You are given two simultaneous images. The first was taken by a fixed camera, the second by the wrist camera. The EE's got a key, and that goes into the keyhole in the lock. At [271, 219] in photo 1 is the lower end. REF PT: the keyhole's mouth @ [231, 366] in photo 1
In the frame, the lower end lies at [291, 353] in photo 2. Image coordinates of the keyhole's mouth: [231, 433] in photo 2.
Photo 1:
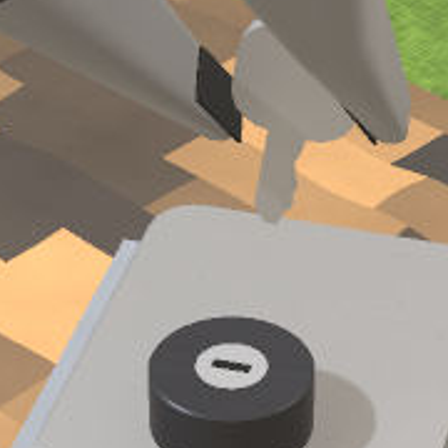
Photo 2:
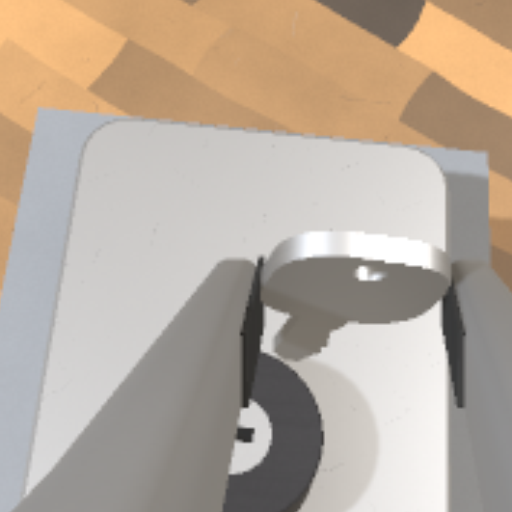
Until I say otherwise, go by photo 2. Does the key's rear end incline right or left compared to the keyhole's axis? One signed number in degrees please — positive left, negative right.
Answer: -10
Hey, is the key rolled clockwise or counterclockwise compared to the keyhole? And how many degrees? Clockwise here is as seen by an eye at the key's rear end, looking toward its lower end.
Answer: 2 degrees counterclockwise
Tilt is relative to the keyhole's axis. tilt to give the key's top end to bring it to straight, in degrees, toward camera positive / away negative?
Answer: -2°
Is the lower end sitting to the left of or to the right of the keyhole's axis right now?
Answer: Right
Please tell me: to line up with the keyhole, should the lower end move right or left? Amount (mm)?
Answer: 6 mm left
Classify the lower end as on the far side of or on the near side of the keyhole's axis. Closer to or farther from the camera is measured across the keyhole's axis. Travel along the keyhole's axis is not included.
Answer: Far side
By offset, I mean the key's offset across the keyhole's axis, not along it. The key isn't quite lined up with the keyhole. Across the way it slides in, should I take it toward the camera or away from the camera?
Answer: toward
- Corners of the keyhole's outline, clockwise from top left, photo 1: [214, 358], [252, 365], [248, 373], [210, 366]
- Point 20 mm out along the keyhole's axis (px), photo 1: [231, 272]
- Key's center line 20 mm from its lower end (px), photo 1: [290, 125]
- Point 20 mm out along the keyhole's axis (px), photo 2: [238, 391]
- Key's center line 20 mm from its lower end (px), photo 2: [331, 306]
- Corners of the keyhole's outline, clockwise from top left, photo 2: [209, 424], [254, 428], [253, 442], [208, 439]
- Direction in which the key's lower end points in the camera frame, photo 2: [-0.29, 0.45, 0.85]
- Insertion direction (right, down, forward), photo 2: [-0.13, 0.51, 0.85]
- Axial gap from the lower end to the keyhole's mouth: 30 mm
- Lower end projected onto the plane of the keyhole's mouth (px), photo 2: [273, 422]
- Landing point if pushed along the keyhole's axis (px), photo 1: [270, 364]
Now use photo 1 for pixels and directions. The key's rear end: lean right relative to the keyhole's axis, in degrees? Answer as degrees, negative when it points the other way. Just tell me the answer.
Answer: +8
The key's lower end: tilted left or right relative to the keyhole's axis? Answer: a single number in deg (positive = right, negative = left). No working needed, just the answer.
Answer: -8
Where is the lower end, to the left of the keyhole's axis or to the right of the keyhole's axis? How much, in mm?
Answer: 7 mm right
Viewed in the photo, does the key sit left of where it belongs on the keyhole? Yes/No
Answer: No
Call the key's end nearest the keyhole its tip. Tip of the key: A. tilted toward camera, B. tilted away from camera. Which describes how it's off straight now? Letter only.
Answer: B
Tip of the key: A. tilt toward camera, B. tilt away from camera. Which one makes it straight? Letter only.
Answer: A
